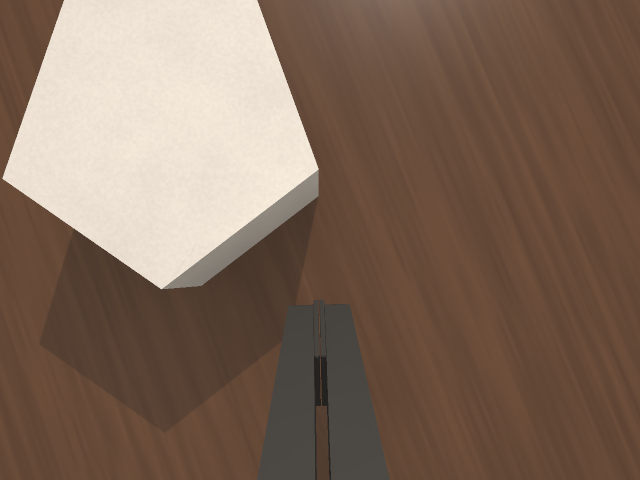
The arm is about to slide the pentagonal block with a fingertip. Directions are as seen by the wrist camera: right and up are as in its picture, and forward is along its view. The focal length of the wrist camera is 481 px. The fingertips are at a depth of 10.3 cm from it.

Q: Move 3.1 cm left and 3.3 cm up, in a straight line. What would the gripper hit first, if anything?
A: The pentagonal block

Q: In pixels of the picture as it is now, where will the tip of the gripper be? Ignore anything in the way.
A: (173, 170)

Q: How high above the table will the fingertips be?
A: 2.1 cm
